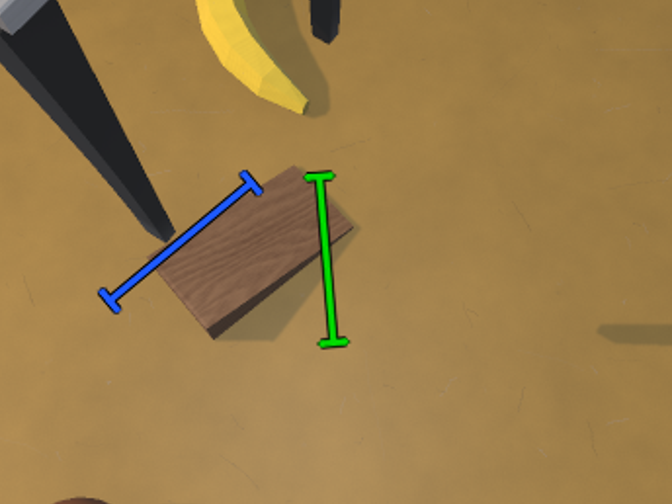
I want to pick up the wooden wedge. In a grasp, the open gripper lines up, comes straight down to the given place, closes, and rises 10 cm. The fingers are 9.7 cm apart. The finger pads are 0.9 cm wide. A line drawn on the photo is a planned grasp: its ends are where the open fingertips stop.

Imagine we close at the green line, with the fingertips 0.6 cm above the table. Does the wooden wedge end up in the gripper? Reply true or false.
false
